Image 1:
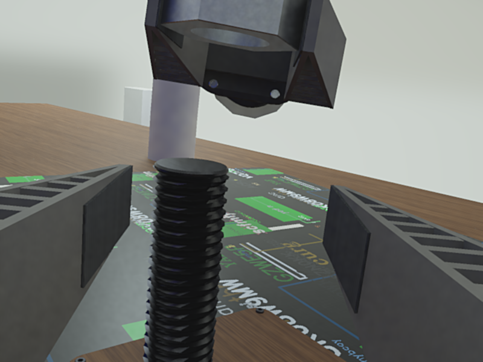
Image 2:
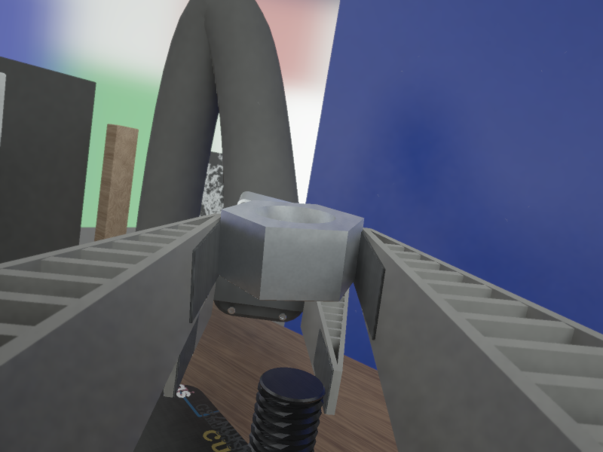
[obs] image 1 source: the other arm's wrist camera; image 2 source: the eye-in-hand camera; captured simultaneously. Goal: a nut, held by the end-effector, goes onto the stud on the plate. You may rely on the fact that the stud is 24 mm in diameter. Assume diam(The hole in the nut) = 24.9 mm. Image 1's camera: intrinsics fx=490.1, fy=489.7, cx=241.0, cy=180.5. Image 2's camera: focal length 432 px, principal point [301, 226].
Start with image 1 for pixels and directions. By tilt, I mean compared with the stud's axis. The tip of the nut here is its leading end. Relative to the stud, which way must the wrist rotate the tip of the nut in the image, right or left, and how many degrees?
Right, 5 degrees
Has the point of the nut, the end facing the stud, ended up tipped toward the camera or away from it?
Toward the camera
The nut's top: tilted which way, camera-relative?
Away from the camera.
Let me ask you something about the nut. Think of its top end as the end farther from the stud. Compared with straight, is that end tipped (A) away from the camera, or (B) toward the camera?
A
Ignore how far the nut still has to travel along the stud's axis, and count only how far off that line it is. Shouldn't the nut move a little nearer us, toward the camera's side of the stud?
Yes
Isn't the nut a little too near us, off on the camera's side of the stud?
No
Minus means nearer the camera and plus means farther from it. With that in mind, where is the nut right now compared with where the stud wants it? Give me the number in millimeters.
+8.6 mm
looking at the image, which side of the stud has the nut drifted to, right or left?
right
